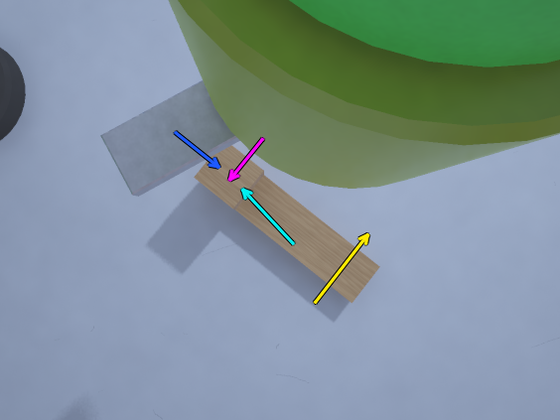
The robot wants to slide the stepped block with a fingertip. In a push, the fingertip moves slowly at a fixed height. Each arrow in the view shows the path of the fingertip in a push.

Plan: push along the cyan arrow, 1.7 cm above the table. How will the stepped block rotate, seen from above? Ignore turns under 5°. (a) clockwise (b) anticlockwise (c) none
c
